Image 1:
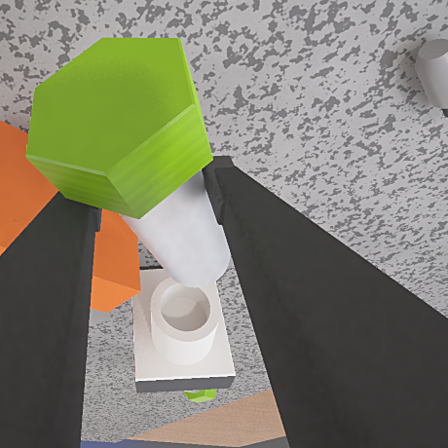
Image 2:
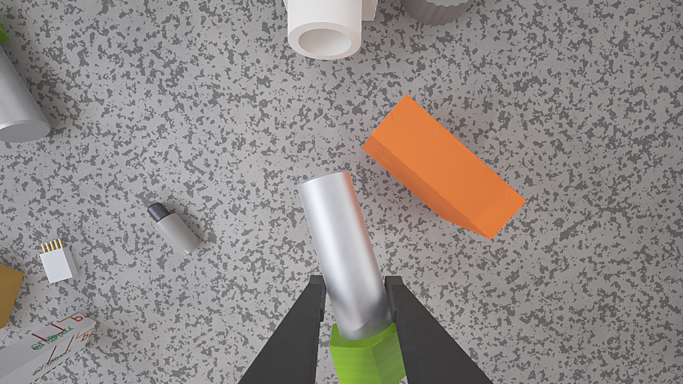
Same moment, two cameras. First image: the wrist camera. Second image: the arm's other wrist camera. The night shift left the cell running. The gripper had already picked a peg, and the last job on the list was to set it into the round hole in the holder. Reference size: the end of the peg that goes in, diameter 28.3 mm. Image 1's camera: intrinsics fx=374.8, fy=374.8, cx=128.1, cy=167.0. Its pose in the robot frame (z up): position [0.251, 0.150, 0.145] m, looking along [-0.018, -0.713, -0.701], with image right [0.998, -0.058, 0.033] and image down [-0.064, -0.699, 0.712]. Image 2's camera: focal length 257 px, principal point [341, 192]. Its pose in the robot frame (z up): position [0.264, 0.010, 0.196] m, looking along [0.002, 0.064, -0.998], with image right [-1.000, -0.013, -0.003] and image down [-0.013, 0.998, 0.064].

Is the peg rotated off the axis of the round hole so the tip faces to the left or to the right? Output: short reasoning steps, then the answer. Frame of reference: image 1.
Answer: Tip at [196, 254]
50 mm back along its center line: [162, 196]
If it were straight, that would be at [207, 171]
The difference has a component of 40.8 px to the left
At about 3.17 px/mm, that's 40.8 / 3.17 = 12.9 mm
Its back end leans asin(12.9 / 50) = 15° that way, so its tip points to the right
=> Right
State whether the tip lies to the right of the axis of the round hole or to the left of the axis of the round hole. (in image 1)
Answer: Right
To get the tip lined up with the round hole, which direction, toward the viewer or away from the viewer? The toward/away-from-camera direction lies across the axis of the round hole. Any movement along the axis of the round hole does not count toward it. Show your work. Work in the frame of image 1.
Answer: Image 1: tip at [196, 254], round hole at [185, 306]
Image 2: tip at [322, 177], round hole at [324, 43]
Let g be the gap along the axis, d the offset away from image 1's camera, and s the offset to the right in image 1
s ≈ 2.4 mm
In image 1 it looks 20.8 mm out along the axis: 0.41 g + 0.91 d - 0.01 s = 20.8
In image 2 it looks 60.8 mm out along the axis: 0.9 g + 0.44 d - 0.08 s = 60.8
Solving: g = 72.6 mm, d = -9.8 mm
=> Away
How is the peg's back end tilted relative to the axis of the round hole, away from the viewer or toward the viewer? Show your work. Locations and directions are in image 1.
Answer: Tip at [196, 254]
50 mm back along its center line: [162, 196]
If it were straight, that would be at [207, 171]
The difference has a component of 24.2 px toward the viewer
At about 2.34 px/mm, that's 24.2 / 2.34 = 10.3 mm
Its back end leans asin(10.3 / 50) = 12° that way, so its tip points away from the viewer
=> Toward
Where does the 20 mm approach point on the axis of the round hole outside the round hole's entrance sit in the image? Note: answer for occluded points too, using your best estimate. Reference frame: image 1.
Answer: [186, 289]
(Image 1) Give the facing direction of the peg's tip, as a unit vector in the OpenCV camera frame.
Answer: [0.35, 0.54, 0.76]
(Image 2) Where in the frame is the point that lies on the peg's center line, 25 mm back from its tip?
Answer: [336, 223]
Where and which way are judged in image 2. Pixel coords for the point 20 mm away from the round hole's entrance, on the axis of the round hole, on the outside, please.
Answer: [324, 81]
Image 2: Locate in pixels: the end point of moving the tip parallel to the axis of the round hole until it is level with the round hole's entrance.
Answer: [324, 32]
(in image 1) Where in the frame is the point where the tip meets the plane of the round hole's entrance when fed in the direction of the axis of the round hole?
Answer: [187, 324]
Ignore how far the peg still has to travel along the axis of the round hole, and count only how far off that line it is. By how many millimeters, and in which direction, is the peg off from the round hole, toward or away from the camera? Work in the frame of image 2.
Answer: 10.6 mm toward the camera
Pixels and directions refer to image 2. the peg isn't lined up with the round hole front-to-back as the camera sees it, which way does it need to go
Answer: back, away from the camera
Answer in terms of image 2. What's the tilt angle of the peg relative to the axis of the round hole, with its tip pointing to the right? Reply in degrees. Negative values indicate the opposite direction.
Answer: -17
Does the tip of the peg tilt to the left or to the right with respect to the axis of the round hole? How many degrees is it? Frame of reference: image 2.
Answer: 17 degrees left
